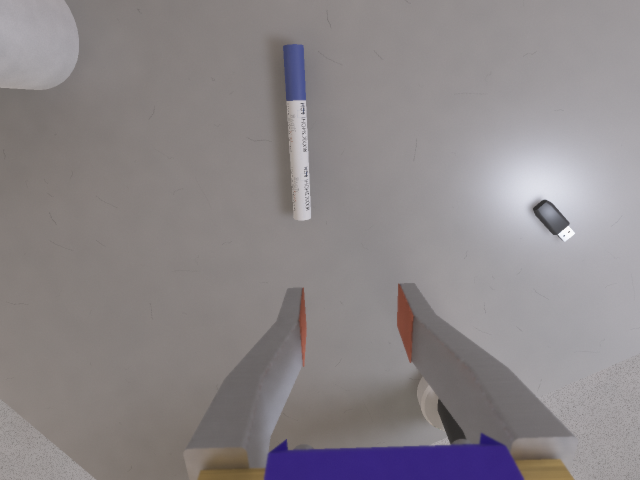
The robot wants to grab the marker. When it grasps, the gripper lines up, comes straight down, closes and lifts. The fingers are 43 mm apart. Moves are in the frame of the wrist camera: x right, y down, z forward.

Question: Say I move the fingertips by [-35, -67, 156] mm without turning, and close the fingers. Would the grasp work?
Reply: Yes

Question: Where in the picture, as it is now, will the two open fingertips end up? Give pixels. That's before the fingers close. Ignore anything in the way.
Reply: [273, 201] and [320, 199]

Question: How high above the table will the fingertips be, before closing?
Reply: 8 mm
